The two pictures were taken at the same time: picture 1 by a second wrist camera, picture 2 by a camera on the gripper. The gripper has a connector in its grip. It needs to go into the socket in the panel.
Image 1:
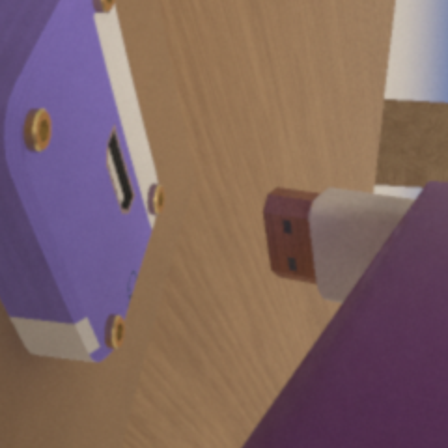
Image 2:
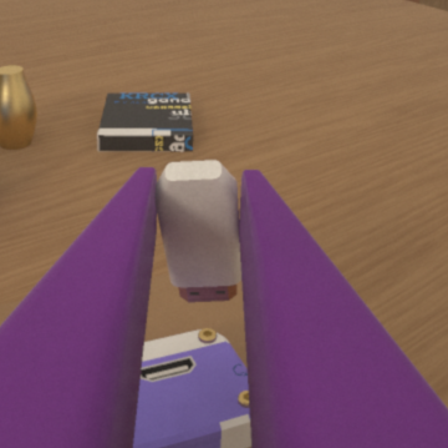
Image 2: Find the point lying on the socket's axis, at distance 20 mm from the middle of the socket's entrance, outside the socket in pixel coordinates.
[167, 310]
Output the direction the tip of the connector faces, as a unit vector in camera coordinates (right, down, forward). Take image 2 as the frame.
[0.08, 0.73, 0.68]
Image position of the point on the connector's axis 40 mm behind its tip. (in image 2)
[195, 186]
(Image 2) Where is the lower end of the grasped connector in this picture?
[208, 294]
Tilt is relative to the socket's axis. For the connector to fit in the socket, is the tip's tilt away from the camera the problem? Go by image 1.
Yes
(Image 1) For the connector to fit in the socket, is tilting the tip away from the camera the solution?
No
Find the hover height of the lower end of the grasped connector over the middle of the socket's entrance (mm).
22.5 mm
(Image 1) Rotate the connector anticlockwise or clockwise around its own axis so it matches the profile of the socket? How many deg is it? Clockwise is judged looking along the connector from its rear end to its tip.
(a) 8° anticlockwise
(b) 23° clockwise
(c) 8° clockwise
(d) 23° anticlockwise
d
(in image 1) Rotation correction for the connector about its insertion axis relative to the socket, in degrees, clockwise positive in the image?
-23
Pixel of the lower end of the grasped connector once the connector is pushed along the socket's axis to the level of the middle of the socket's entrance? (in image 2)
[206, 361]
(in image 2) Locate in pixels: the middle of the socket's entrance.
[167, 369]
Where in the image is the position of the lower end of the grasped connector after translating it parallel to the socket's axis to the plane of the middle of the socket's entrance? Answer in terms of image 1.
[132, 224]
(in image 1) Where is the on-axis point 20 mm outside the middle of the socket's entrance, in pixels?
[249, 184]
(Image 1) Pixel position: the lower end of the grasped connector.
[273, 235]
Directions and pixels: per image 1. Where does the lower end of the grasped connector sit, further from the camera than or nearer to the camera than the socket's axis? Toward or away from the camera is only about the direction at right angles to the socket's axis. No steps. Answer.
Further
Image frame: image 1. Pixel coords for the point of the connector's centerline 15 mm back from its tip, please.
[361, 249]
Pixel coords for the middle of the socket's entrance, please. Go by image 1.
[119, 175]
